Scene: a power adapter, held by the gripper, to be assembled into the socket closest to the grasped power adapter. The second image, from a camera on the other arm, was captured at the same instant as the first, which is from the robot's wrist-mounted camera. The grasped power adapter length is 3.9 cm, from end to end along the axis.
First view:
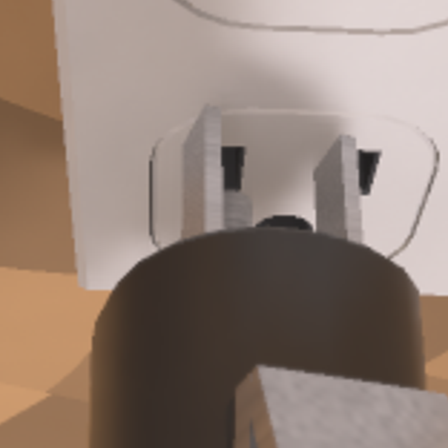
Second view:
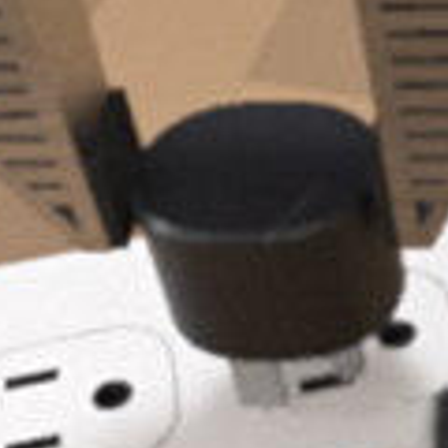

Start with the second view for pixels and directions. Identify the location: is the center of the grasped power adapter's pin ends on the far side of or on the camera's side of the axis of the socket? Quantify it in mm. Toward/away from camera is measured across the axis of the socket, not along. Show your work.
The second view: tip at (309, 370), socket at (356, 342)
The first view: tip at (249, 167), socket at (288, 200)
Let g be the gap along the axis, d the offset away from the second view's camera, and s the offset to the right in the second view
s ≈ -7.3 mm
In the second view it looks -2.4 mm out along the axis: 0.7 g + 0.72 d + 0.01 s = -2.4
In the first view it looks -3.5 mm across the axis (right is positive): 0.99 d - 0.1 s = -3.5
Solving: g = 1.1 mm, d = -4.3 mm
So: Camera's side, 4.3 mm

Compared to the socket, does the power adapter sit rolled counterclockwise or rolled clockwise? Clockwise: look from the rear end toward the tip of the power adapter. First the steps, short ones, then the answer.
Across its tip, its midline runs from (251, 370) to (366, 369)
Matched to the socket, that would run from (251, 382) to (366, 357)
So it's rolled about 16° clockwise
So: Clockwise

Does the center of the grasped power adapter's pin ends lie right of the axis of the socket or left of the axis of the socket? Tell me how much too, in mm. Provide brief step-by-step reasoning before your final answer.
Tip at (309, 370), socket at (356, 342)
Gap along the axis ≈ 1.2 mm
Pushed straight in, it lands at (310, 375)
Its miss has a component of 52.0 px left
Scale that way ≈ 7.11 px/mm
Offset = 52.0 / 7.11 = 7.3 mm
So: Left, 7.3 mm
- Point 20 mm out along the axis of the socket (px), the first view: (298, 383)
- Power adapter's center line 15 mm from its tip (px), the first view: (251, 308)
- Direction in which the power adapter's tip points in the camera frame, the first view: [0.00, -0.95, 0.33]
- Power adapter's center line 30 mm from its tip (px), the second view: (269, 216)
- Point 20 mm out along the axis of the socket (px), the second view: (334, 242)
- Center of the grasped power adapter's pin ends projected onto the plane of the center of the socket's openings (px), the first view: (248, 157)

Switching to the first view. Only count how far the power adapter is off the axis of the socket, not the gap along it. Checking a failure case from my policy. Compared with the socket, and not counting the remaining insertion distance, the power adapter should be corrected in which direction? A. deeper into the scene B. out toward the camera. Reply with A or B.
A

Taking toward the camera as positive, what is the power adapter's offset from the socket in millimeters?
7.7 mm
